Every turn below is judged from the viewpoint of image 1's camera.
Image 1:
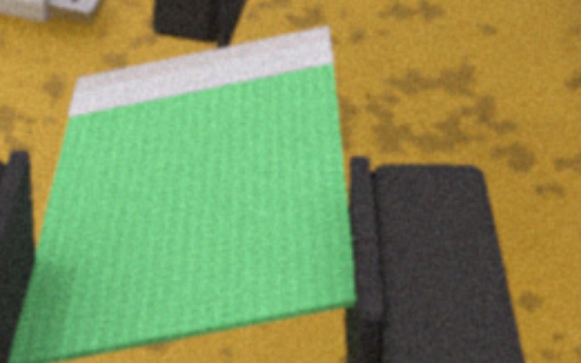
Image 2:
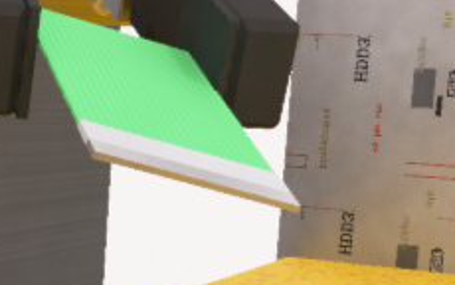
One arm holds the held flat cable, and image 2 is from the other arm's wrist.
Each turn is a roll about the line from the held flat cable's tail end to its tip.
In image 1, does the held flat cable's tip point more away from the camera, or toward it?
away
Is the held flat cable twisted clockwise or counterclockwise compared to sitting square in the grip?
counterclockwise
